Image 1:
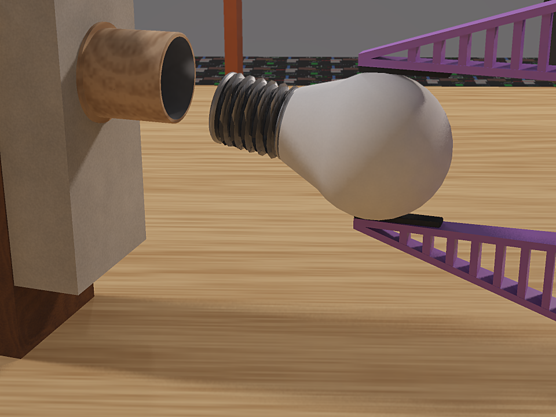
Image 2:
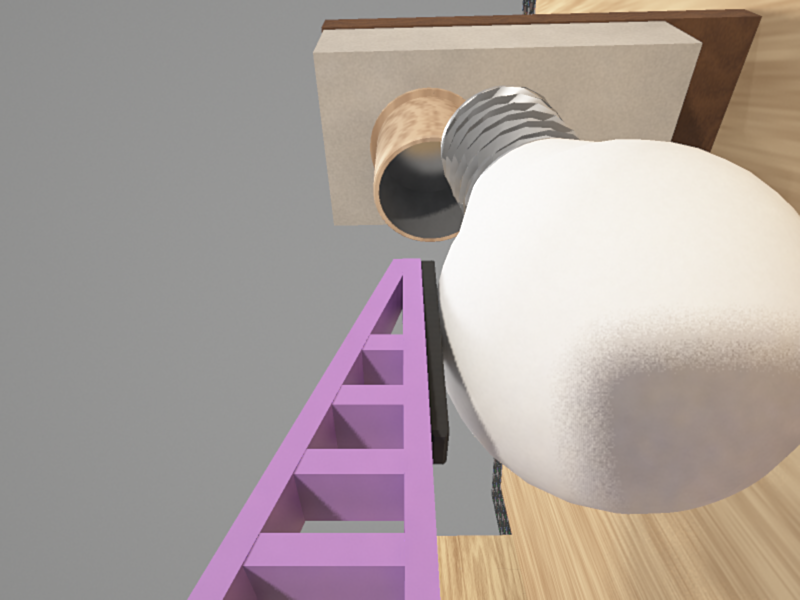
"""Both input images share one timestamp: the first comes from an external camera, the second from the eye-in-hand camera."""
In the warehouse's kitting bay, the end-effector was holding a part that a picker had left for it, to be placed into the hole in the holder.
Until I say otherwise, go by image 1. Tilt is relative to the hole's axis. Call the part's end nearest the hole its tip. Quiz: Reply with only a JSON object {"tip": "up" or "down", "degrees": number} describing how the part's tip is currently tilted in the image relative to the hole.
{"tip": "up", "degrees": 9}

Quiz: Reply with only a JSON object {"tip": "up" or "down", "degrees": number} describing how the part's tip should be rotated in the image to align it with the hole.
{"tip": "down", "degrees": 9}

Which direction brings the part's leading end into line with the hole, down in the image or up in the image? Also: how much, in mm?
up, 8.4 mm

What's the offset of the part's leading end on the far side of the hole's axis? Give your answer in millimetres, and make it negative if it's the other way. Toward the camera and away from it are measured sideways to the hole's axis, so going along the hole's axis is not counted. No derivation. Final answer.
19.7

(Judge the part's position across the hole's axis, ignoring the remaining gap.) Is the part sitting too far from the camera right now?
Yes

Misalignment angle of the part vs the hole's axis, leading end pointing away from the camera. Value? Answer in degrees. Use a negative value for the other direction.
1

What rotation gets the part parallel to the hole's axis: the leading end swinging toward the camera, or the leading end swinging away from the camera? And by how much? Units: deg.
toward, 1 degree
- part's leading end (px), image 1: [223, 107]
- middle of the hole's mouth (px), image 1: [178, 78]
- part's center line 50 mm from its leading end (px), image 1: [360, 141]
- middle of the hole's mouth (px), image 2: [432, 193]
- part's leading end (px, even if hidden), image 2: [496, 142]
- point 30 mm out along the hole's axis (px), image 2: [439, 263]
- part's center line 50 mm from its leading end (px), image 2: [592, 295]
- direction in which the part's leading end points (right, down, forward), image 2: [-0.14, -0.67, 0.73]
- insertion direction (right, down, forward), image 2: [0.00, -0.64, 0.77]
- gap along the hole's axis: 9.0 mm
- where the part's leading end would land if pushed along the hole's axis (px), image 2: [490, 126]
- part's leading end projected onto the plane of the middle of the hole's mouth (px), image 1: [199, 105]

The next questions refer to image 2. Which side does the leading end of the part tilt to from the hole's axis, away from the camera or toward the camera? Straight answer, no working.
toward

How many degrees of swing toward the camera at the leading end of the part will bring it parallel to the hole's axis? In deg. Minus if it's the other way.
-5
